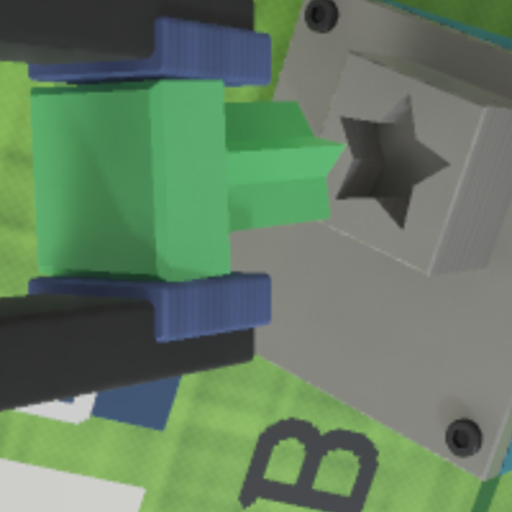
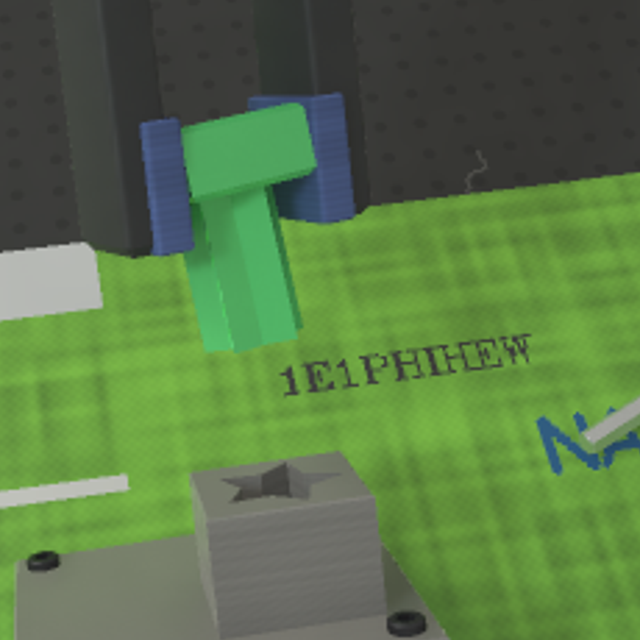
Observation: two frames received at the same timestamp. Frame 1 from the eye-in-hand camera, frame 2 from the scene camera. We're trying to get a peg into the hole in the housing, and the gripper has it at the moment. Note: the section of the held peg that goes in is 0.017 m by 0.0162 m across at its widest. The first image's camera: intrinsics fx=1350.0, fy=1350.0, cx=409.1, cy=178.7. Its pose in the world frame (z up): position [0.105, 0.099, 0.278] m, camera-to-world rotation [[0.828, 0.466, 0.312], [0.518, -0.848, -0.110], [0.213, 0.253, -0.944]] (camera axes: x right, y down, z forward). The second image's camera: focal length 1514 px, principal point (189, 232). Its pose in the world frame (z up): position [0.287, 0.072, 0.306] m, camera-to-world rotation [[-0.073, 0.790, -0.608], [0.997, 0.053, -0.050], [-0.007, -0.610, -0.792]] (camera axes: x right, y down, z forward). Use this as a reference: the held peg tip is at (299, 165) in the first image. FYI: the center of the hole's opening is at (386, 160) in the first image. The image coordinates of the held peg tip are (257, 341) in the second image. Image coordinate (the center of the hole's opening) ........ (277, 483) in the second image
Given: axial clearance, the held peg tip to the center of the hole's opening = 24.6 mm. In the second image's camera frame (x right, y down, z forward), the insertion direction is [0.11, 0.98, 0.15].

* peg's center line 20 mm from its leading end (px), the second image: (231, 223)
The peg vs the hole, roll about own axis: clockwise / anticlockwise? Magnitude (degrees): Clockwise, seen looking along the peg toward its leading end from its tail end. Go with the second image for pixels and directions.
21° anticlockwise
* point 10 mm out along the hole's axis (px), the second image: (270, 425)
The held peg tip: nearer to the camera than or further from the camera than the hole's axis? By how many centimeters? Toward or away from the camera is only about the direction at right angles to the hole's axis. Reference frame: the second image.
0.1 cm nearer
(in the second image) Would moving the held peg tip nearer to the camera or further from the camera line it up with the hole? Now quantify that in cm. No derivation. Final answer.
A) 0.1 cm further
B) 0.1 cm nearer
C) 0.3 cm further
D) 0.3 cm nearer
A
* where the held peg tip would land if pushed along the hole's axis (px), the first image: (389, 166)
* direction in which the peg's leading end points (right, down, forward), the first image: [0.59, -0.06, 0.80]
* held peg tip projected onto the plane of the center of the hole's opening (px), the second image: (273, 485)
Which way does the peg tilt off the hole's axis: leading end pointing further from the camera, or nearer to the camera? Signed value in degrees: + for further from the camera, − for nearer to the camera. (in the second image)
-4
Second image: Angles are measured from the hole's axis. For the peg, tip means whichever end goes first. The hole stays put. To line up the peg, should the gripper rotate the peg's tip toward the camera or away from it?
Rotate the tip 4° away from the camera.
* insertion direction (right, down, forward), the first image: [0.49, 0.00, 0.87]
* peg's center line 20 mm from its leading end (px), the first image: (195, 173)
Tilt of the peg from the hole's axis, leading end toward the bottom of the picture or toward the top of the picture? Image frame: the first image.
up
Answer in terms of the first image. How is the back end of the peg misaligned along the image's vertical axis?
Tilted down
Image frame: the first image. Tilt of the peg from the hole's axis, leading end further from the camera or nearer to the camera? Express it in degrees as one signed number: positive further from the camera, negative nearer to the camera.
-7
